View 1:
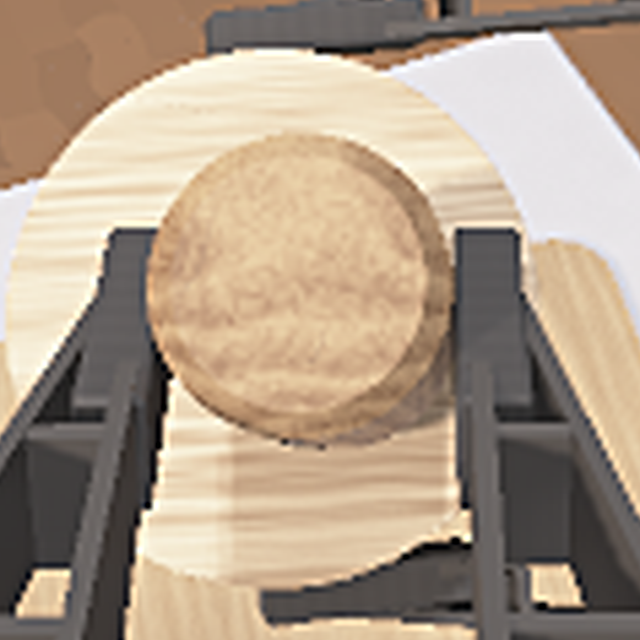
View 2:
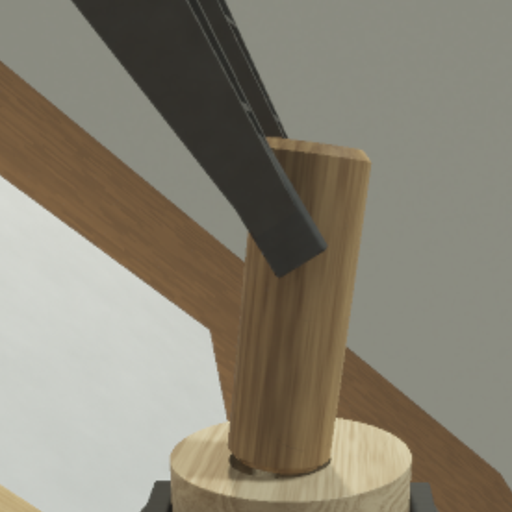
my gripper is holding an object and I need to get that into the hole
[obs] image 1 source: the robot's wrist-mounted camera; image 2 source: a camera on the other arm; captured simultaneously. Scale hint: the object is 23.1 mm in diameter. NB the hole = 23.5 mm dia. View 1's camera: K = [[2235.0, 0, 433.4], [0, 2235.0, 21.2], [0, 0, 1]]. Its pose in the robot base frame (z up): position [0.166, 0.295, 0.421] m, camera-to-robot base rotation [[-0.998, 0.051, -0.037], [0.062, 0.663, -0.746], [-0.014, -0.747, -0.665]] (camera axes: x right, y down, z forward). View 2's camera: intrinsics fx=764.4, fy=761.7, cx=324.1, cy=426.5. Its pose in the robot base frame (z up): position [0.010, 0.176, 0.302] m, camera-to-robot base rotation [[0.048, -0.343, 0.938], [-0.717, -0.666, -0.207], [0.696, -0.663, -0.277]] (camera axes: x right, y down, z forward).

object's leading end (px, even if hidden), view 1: (343, 335)
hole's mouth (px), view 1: (317, 335)
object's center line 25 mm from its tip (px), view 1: (329, 319)
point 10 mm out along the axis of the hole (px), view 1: (313, 340)
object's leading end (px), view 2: (278, 457)
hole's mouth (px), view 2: (280, 458)
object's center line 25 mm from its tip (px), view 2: (291, 349)
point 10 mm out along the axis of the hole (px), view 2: (279, 416)
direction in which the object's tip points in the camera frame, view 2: [-0.13, 0.94, 0.31]
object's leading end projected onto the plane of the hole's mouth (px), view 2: (278, 462)
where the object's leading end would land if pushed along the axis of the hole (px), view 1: (343, 335)

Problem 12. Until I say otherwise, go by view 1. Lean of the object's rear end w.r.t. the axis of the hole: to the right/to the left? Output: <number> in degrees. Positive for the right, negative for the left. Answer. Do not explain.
-1

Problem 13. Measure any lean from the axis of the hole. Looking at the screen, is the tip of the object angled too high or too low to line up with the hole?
Too low

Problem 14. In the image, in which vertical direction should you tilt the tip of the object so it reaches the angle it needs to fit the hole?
Up

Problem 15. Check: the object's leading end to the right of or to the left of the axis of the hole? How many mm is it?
2.7 mm right

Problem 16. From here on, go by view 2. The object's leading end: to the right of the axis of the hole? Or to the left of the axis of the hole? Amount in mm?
0.4 mm left

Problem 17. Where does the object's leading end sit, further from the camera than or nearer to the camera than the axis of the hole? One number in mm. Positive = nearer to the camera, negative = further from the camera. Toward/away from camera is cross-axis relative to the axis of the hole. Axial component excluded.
2.7

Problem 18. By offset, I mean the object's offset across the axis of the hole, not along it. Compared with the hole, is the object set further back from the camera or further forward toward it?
Further forward
